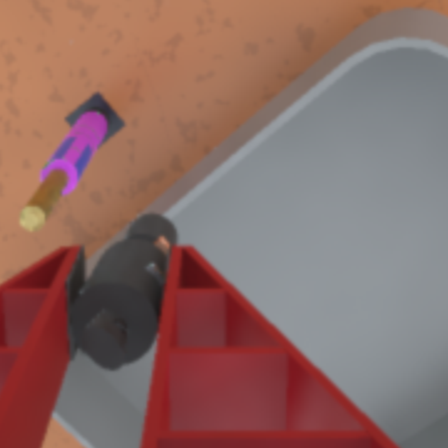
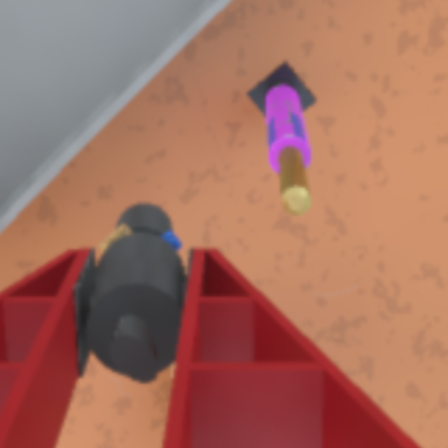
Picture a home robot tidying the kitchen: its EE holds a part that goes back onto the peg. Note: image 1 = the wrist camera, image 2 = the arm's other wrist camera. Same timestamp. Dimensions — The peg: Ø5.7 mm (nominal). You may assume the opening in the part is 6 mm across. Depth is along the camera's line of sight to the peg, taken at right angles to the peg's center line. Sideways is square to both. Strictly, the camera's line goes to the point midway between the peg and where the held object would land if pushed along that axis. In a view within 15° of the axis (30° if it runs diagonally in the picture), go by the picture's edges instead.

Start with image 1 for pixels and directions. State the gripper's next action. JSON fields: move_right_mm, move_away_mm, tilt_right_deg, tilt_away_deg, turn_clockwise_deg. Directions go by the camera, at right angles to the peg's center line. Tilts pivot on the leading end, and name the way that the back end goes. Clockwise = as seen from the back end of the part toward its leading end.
{"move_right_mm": -24.5, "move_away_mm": 12.2, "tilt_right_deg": 4, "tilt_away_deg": -1, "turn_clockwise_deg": 0}
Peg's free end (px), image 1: (31, 220)
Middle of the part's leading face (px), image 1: (152, 237)
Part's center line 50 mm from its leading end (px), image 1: (111, 328)
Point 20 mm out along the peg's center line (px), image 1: (13, 248)
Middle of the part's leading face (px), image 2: (144, 229)
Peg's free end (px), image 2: (296, 202)
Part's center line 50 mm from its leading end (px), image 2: (136, 335)
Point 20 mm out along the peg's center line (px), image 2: (300, 232)
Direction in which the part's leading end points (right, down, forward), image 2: [-0.06, -0.35, 0.93]
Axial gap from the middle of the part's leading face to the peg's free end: 15.5 mm
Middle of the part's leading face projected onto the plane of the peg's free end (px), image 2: (151, 206)
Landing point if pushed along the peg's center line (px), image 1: (157, 216)
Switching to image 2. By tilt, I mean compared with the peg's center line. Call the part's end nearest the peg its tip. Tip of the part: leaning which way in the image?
Left
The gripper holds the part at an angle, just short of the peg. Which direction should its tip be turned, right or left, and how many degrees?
Right, 4 degrees
